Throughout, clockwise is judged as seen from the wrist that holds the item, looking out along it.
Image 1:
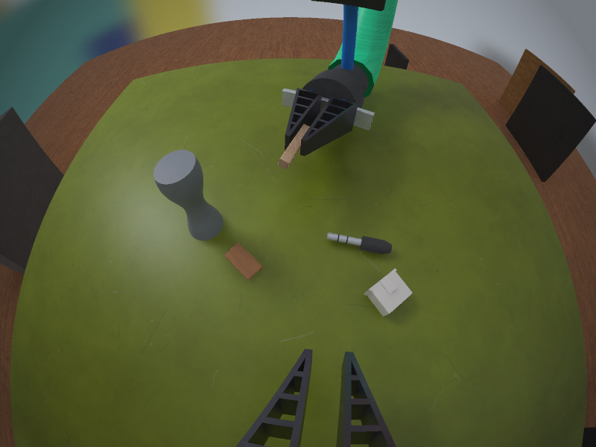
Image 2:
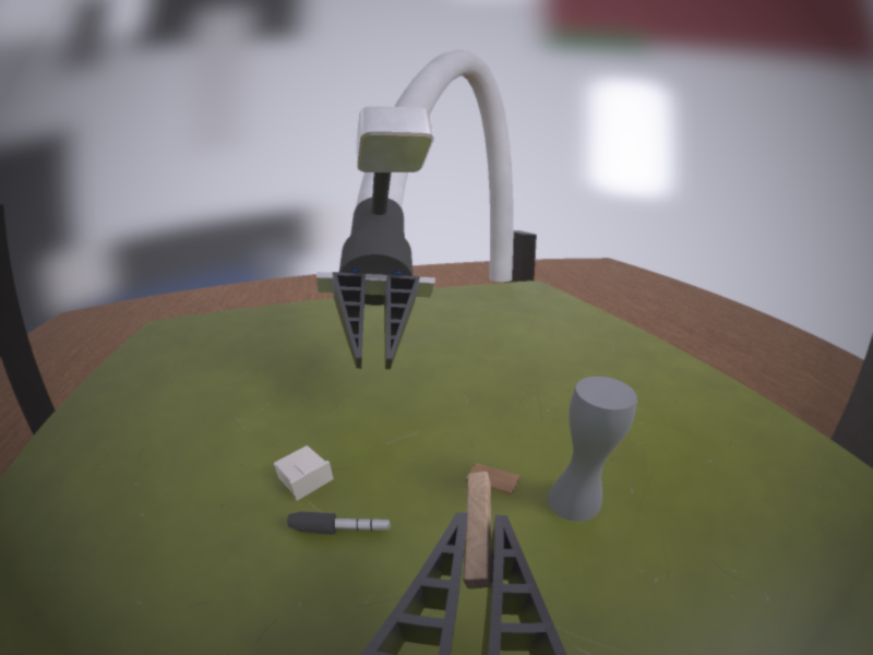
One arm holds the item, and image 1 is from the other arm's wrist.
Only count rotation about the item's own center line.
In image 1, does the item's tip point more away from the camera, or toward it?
toward
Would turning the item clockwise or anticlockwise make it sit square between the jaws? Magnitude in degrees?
clockwise, 15°
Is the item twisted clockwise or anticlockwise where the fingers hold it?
anticlockwise
